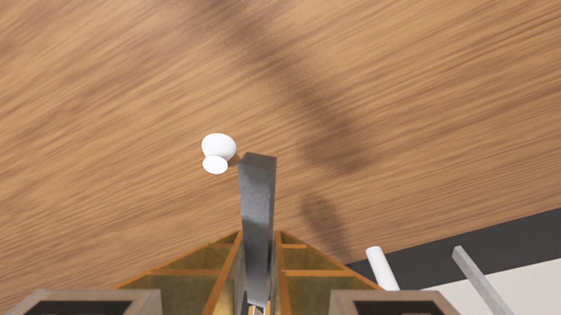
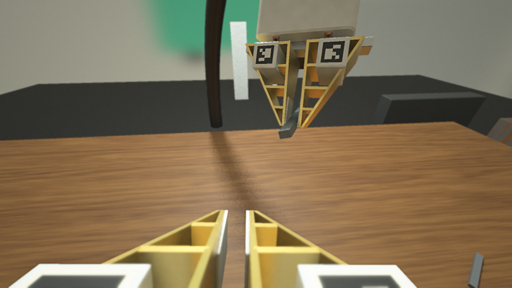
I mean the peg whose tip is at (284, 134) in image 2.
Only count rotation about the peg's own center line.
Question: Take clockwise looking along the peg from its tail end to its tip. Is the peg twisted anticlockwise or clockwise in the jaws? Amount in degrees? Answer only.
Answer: Clockwise, 15.7 degrees
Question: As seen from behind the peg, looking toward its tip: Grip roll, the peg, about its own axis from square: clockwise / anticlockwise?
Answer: Clockwise
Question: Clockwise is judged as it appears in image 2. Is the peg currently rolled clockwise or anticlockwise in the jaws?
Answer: Anticlockwise
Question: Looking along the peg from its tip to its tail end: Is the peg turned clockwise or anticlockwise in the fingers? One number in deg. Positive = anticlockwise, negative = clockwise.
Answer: 15.7
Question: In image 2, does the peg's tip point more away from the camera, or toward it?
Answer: Toward
